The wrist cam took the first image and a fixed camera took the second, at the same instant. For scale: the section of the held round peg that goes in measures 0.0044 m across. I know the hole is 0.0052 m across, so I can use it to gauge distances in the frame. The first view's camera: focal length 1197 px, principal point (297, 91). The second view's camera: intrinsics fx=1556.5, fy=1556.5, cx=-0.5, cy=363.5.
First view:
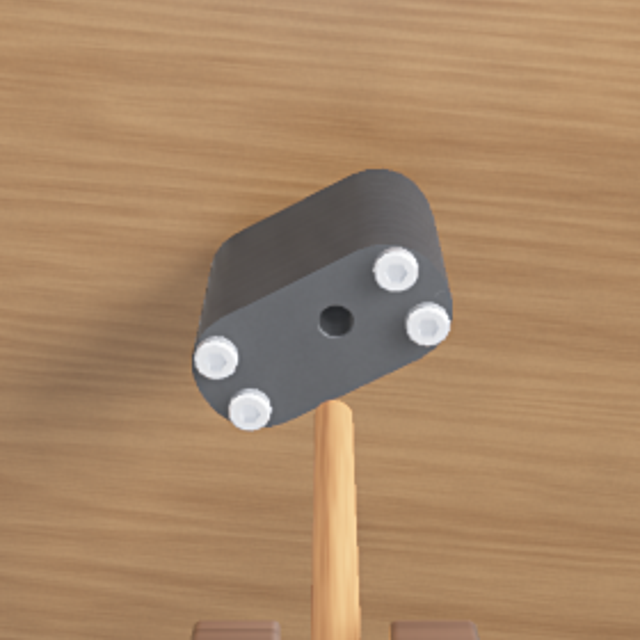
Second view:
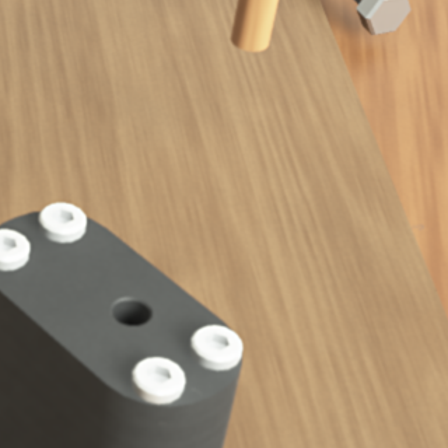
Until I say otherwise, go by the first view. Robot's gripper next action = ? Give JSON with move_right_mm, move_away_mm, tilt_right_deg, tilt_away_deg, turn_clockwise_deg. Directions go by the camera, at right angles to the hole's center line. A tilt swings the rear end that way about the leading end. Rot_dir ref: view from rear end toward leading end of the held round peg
{"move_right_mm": 0.5, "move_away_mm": 9.5, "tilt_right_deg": 0, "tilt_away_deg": 1, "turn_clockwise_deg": 0}
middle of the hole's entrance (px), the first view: (335, 321)
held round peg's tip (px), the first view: (333, 417)
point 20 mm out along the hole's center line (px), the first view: (337, 391)
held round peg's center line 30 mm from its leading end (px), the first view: (335, 592)
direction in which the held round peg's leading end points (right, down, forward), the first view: [0.02, -0.28, 0.96]
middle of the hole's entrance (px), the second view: (131, 311)
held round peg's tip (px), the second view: (249, 40)
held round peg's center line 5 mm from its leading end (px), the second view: (257, 3)
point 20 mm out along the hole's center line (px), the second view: (149, 193)
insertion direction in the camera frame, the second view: [-0.05, 0.71, 0.70]
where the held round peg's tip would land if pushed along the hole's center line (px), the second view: (198, 302)
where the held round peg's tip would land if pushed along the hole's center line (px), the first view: (331, 265)
